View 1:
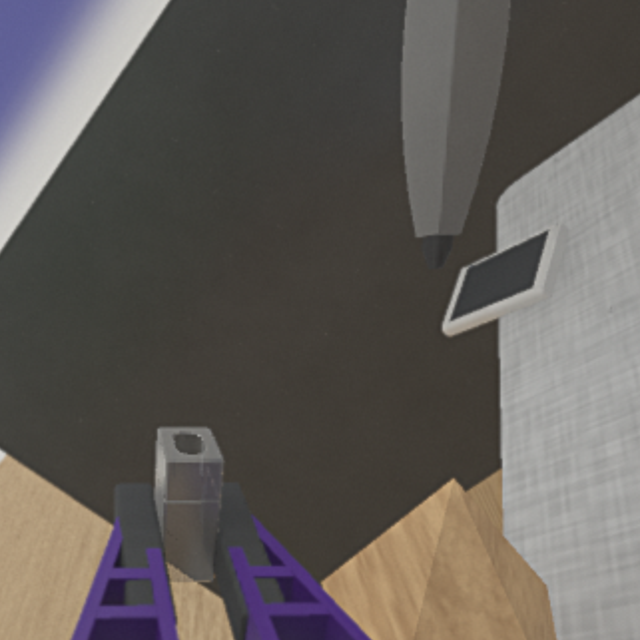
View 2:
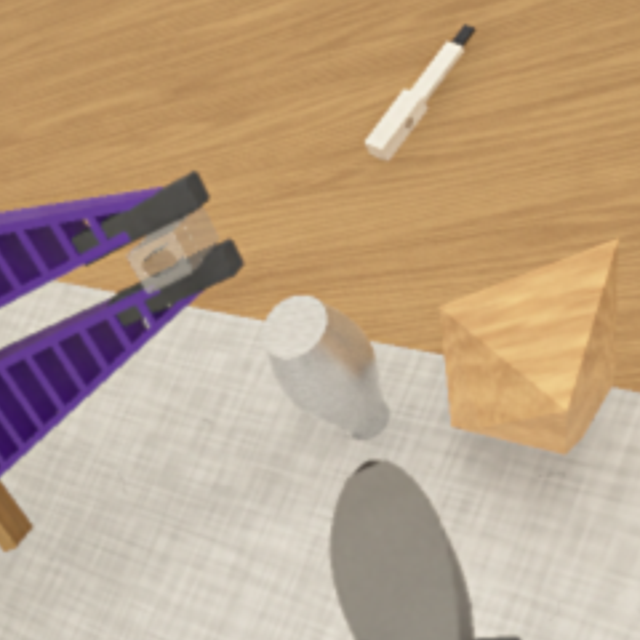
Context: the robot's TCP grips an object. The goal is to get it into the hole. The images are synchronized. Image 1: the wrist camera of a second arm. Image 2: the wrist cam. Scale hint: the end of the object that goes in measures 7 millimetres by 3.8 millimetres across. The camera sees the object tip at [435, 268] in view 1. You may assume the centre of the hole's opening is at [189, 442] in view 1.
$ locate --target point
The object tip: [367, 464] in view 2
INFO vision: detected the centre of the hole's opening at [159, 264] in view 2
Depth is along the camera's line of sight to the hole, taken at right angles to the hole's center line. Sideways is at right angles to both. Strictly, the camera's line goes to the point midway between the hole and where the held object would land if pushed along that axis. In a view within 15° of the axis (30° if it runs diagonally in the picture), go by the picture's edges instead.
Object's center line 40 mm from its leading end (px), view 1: [451, 45]
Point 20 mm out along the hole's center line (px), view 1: [196, 326]
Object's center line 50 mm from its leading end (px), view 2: [401, 587]
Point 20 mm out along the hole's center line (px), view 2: [129, 296]
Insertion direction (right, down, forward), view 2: [0.19, -0.57, 0.80]
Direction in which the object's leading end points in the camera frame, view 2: [-0.03, -0.48, 0.88]
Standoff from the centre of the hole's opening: 22.2 mm
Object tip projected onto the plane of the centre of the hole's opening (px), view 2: [379, 416]
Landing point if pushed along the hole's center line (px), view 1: [413, 376]

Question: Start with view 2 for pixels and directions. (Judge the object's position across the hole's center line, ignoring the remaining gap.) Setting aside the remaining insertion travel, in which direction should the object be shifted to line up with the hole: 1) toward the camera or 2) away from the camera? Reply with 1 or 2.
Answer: 1

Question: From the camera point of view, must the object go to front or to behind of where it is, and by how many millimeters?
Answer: To front, 6.3 mm

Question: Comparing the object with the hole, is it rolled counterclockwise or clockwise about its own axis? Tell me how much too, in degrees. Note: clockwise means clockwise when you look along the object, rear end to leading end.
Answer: 0 deg

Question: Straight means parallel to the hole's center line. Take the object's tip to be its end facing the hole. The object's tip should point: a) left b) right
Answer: b

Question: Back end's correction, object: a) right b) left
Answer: b

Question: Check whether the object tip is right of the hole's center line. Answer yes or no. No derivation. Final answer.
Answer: Yes

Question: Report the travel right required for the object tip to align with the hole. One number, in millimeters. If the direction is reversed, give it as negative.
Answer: -58.1

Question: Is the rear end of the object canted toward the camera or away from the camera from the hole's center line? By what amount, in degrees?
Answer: Toward, 12 deg
